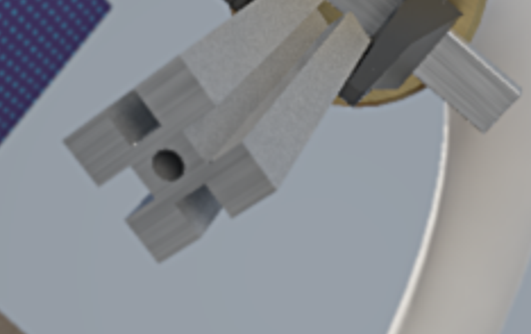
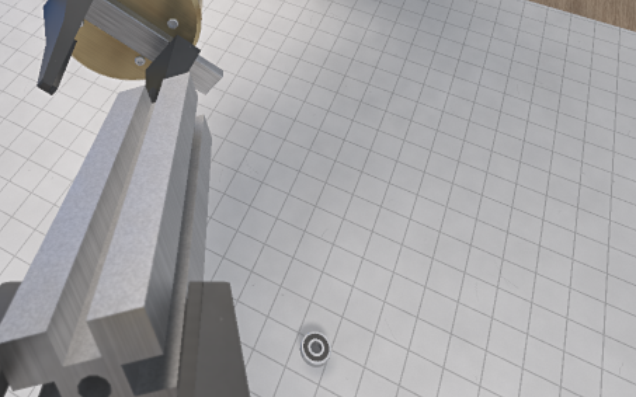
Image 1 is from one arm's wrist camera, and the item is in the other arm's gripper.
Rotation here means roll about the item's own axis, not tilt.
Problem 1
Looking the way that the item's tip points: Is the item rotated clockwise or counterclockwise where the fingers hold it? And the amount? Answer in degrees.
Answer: 17° counterclockwise
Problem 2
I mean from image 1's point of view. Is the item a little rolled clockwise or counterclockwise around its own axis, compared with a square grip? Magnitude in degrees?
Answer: 17° clockwise
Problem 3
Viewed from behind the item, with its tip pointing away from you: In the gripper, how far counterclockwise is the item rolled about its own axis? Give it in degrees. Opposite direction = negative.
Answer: 17
